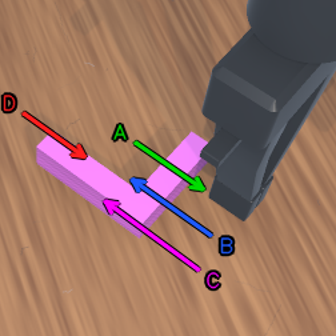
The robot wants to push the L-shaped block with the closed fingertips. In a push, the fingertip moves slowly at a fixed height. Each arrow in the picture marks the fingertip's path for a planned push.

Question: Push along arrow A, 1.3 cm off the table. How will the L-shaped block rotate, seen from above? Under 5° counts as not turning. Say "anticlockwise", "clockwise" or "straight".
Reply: clockwise

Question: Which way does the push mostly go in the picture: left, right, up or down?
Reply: right

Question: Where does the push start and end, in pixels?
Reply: From [135, 142] to [202, 188]
